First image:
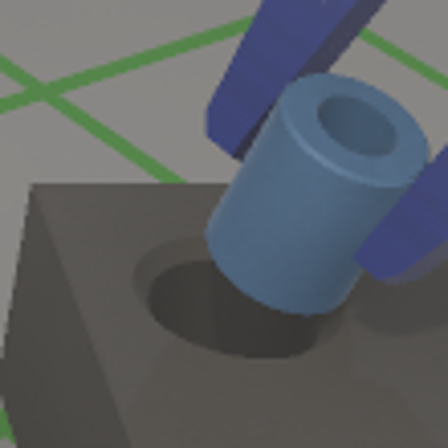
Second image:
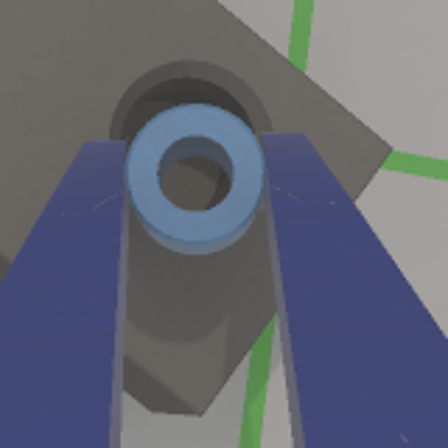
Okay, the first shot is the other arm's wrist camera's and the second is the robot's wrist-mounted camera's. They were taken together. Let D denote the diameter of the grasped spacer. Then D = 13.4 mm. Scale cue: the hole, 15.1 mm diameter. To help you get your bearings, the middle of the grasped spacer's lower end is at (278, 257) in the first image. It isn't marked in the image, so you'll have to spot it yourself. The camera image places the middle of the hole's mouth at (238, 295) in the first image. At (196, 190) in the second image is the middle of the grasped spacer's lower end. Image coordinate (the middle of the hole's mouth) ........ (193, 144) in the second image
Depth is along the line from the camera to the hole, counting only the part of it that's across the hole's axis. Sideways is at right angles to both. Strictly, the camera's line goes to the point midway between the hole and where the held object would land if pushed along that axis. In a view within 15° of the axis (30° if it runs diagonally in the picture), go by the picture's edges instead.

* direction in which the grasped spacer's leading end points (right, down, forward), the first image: [-0.29, 0.69, 0.67]
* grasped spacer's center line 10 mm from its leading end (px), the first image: (327, 175)
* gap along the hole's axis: 2 mm
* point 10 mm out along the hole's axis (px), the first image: (260, 197)
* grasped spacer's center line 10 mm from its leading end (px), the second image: (195, 180)
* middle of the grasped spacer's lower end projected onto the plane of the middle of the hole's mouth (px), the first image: (274, 275)
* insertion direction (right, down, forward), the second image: [-0.27, 0.20, 0.94]
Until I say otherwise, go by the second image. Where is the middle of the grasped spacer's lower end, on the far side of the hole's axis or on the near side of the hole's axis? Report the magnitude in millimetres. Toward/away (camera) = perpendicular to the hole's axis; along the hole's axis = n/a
2 mm to the near side
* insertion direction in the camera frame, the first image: [-0.09, 0.83, 0.55]
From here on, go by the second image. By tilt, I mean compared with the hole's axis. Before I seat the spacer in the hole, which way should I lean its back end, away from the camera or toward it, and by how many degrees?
Away from the camera, by 14 degrees.
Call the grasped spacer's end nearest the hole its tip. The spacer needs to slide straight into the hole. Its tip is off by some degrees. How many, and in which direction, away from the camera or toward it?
14 degrees, away from the camera.
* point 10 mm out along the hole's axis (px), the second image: (218, 130)
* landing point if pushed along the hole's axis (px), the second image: (191, 192)
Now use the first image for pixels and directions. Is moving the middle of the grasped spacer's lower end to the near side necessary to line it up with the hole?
yes
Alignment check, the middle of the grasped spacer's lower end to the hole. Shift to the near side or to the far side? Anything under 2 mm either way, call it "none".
near side
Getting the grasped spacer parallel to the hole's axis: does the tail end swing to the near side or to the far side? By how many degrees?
7° to the far side
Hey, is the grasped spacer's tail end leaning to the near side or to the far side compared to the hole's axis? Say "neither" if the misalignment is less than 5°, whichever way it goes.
near side
